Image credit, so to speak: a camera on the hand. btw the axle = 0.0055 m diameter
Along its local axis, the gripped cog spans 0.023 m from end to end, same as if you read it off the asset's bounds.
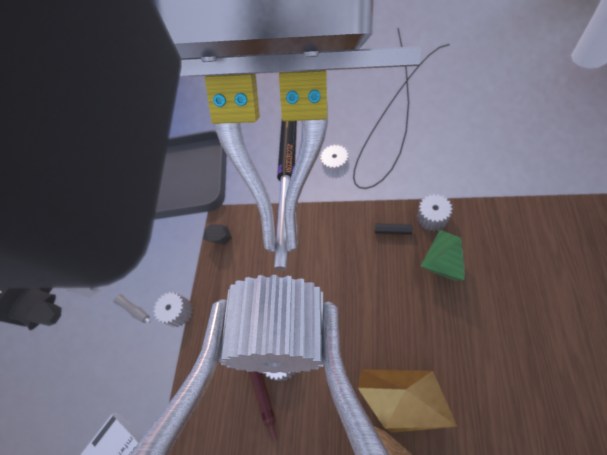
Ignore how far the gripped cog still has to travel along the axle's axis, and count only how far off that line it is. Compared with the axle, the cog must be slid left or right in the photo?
Right
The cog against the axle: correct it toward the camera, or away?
away
